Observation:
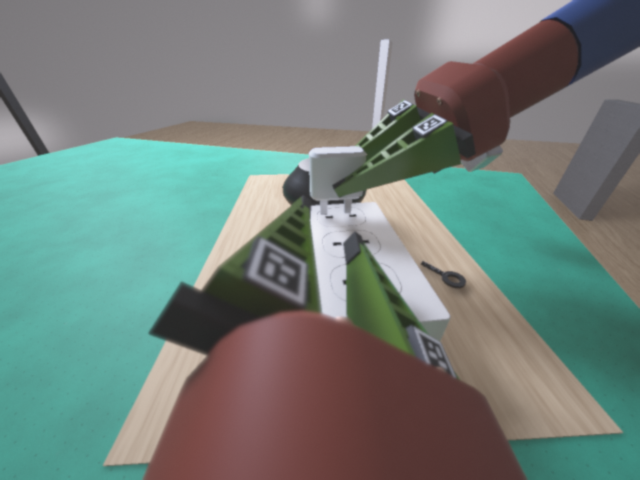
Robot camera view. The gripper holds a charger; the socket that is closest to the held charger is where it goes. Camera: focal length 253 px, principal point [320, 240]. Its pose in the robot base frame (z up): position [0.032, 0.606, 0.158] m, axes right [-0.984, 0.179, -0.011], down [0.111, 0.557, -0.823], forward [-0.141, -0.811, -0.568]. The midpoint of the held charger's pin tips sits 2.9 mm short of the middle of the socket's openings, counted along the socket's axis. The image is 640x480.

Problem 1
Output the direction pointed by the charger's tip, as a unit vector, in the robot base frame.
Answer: [0.01, 0.00, -1.00]
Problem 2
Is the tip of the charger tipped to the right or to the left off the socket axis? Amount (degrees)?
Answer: 0 deg
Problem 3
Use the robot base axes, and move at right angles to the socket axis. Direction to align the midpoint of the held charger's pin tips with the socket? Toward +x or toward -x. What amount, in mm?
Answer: 5.2 mm -x
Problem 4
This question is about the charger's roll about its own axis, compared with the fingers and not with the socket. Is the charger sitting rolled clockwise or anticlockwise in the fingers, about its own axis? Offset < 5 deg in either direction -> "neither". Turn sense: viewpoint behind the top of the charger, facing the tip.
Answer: neither
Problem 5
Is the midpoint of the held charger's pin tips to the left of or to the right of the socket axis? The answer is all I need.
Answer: Left
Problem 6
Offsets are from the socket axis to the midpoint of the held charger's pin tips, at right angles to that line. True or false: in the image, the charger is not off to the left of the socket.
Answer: False
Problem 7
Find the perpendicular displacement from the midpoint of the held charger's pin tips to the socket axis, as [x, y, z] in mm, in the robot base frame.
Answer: [-5.2, 1.1, 0.0]
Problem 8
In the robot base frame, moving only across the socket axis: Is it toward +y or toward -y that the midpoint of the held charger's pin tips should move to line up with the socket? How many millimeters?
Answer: 1.1 mm +y
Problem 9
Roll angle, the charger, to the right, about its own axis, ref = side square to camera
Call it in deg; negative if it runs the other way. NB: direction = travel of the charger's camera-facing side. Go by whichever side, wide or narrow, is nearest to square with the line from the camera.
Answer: 10
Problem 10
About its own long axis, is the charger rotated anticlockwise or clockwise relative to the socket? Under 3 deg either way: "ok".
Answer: ok
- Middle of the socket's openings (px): [341, 216]
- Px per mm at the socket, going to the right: 1.1
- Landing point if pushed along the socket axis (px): [335, 216]
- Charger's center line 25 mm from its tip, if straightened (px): [336, 188]
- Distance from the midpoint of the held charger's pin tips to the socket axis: 5.3 mm
